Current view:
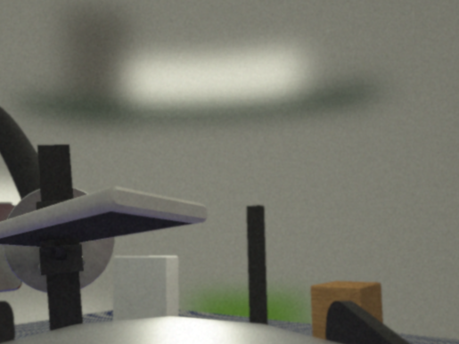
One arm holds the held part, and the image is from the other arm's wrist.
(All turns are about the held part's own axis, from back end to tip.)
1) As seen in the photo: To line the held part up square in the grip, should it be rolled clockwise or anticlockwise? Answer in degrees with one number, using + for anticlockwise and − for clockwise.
7
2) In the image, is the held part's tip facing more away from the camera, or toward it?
toward
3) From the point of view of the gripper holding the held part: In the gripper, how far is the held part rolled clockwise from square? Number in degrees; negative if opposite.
-7
